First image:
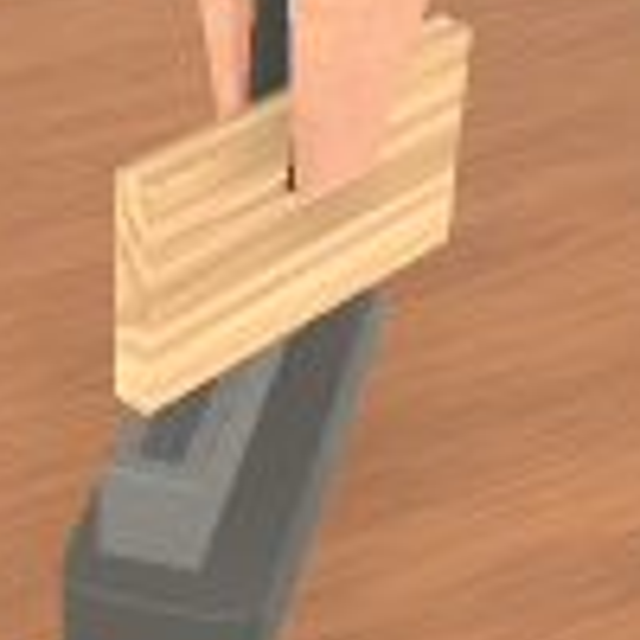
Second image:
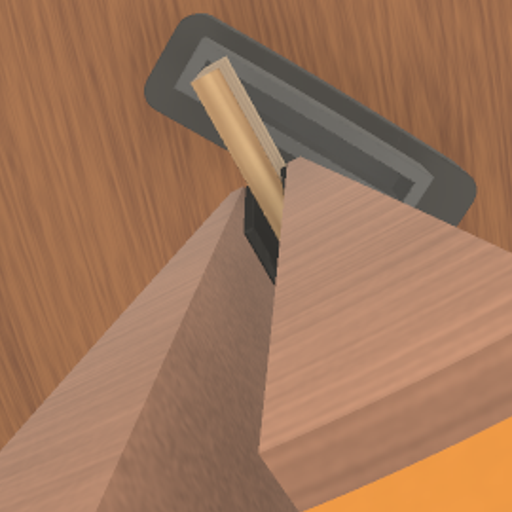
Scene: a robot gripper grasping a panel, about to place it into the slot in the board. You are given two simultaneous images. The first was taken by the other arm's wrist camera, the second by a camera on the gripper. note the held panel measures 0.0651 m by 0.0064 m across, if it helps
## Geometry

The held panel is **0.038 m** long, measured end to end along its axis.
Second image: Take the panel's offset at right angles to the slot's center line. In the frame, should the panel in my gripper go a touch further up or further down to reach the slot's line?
up

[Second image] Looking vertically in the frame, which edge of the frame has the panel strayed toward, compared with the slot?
The bottom edge

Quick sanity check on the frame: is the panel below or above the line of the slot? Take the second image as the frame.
Below

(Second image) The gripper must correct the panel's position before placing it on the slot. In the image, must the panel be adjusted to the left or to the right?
To the right

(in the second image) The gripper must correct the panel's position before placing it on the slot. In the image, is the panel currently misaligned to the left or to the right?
To the left

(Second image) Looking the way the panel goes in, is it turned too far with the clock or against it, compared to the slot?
With it

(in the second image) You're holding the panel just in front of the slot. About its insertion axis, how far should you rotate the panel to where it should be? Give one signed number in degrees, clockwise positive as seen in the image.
-31°
